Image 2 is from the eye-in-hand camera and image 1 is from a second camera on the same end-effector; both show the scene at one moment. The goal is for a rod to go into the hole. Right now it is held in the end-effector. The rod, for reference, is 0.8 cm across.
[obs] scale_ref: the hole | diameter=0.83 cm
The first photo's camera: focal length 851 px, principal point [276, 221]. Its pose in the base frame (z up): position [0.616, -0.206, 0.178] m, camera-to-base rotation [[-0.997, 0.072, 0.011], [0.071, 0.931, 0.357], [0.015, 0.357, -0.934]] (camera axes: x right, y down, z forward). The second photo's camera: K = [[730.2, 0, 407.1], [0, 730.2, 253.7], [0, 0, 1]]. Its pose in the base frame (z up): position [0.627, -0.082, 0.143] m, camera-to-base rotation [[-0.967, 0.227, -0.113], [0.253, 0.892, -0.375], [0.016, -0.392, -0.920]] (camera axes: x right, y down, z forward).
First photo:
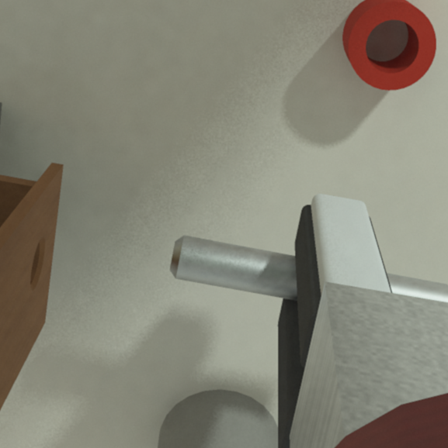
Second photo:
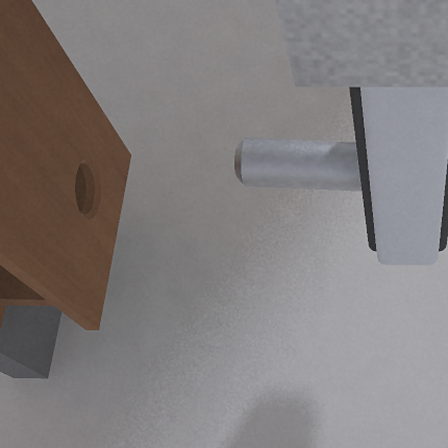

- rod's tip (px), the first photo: [172, 255]
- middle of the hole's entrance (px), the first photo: [37, 263]
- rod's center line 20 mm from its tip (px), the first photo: [281, 275]
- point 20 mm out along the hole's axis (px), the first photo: [149, 282]
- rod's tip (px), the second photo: [237, 161]
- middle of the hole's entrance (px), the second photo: [88, 189]
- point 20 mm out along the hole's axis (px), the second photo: [213, 191]
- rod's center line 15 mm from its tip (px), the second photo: [328, 165]
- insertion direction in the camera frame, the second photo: [-1.00, -0.02, -0.01]
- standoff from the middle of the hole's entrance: 23.2 mm
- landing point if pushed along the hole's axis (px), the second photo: [96, 158]
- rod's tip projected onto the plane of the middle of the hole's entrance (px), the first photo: [41, 232]
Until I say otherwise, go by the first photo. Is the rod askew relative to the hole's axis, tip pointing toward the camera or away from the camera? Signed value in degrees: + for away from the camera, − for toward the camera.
-1
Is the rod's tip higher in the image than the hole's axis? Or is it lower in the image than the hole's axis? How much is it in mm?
higher, 5.5 mm
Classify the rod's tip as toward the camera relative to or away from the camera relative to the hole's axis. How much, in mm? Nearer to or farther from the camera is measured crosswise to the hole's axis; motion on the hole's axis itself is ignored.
toward, 2.1 mm
